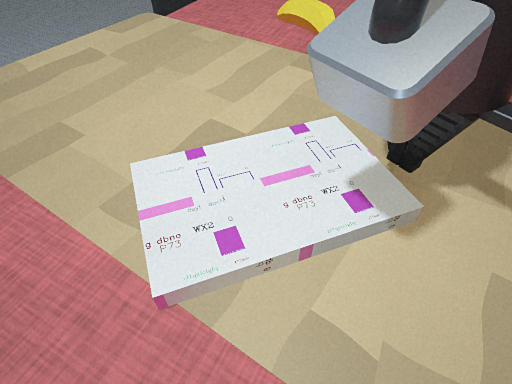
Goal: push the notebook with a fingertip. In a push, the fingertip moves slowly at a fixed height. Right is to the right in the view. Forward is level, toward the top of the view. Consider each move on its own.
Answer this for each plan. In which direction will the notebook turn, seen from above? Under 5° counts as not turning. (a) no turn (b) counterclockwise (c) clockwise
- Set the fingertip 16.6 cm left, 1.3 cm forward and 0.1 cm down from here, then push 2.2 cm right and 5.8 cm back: b
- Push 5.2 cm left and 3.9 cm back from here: c
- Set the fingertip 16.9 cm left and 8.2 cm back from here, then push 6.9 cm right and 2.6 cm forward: b
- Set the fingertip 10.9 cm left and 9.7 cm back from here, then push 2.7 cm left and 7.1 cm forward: c
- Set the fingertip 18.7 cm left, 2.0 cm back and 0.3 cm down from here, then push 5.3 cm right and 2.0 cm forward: c
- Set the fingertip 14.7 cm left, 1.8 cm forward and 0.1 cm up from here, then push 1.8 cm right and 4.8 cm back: b
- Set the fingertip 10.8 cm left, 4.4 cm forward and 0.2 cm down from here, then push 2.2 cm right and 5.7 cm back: a
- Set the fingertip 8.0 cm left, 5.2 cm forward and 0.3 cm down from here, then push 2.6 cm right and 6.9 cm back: c
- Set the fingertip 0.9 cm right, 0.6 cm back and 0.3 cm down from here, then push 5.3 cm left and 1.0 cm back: a
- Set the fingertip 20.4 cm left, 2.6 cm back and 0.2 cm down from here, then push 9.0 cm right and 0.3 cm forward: a
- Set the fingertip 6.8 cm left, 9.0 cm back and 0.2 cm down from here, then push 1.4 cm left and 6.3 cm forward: a
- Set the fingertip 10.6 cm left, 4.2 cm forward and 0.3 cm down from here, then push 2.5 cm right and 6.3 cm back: a
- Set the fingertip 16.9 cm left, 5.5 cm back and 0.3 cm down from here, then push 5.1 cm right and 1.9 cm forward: a
